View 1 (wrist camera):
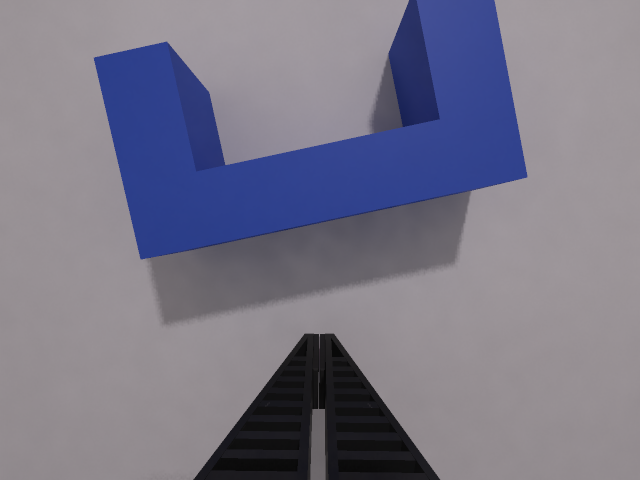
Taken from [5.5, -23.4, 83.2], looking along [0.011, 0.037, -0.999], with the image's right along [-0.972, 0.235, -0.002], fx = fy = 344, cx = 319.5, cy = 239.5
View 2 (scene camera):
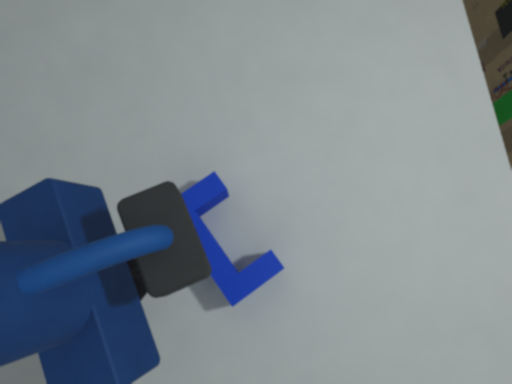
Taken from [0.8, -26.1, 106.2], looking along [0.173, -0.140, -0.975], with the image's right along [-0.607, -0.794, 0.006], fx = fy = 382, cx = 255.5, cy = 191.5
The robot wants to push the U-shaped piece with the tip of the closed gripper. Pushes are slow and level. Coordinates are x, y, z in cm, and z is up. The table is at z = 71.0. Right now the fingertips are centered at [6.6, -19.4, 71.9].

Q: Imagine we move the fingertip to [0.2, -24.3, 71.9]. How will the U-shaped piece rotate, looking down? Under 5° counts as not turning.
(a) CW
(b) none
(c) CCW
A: c

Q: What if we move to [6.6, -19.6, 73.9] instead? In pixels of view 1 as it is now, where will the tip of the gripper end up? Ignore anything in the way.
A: [314, 372]

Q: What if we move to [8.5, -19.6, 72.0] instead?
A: [260, 358]
